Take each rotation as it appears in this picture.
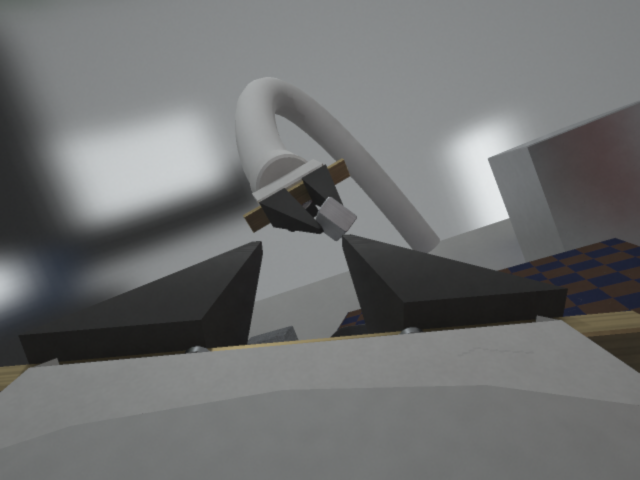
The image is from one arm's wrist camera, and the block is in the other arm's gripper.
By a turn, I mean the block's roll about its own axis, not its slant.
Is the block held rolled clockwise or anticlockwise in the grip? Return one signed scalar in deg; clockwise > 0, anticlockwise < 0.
-21.9
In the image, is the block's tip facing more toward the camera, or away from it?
toward
